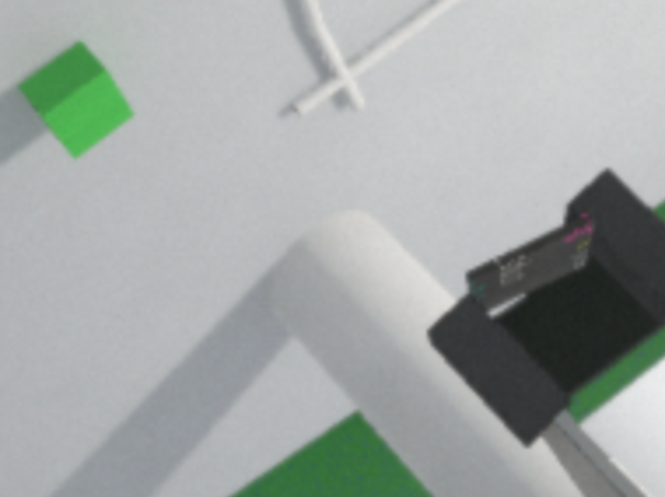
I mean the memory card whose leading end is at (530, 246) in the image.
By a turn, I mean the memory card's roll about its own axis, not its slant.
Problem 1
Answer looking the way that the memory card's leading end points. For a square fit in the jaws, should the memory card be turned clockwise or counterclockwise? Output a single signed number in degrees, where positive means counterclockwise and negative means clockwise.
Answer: -16
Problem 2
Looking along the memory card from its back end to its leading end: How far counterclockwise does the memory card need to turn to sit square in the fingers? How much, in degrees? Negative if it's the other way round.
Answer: -16
